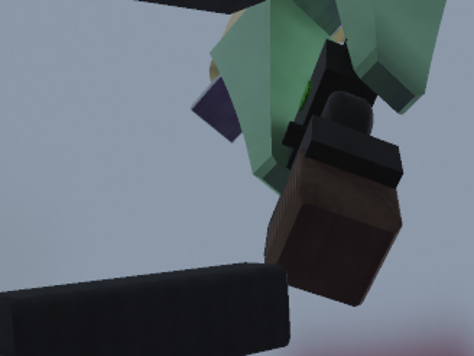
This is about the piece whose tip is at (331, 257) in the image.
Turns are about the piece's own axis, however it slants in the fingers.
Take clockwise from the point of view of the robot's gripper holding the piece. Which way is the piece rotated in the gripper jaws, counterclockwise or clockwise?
clockwise
